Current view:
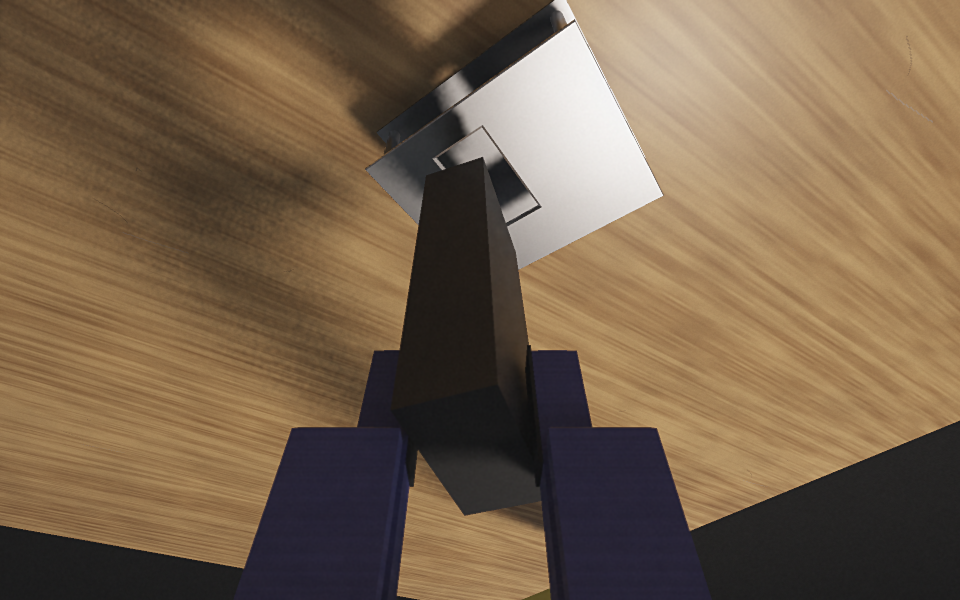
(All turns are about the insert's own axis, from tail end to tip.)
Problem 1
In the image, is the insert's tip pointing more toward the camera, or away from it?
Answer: away
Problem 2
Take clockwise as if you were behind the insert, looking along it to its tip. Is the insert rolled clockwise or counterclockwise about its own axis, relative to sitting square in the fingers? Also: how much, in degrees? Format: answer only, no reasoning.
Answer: counterclockwise, 18°
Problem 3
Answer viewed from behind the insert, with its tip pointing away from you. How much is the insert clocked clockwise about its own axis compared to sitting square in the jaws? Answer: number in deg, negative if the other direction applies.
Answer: -18
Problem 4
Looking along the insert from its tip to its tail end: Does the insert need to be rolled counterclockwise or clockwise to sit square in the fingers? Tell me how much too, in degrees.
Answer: counterclockwise, 18°
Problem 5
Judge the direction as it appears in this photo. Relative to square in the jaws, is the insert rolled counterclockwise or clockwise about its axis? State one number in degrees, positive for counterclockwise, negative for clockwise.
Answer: 18
